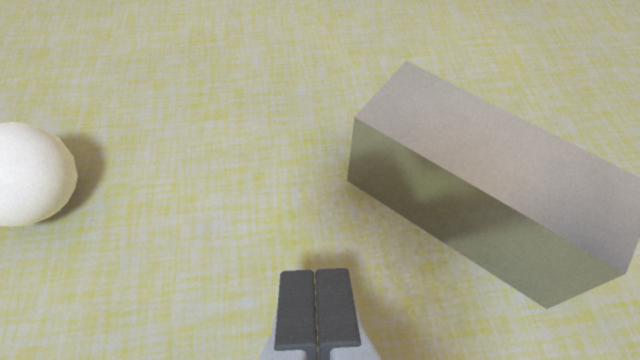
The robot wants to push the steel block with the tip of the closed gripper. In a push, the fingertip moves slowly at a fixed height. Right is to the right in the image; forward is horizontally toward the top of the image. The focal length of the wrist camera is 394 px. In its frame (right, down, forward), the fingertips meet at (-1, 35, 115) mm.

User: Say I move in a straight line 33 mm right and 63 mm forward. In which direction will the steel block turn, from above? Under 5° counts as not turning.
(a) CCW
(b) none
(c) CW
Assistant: c

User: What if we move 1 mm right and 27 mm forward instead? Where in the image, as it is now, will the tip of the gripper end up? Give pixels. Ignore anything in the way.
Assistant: (319, 215)

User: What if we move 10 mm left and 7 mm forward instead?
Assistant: (284, 276)

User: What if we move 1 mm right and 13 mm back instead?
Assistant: (317, 349)

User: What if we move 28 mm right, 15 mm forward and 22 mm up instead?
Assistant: (420, 219)
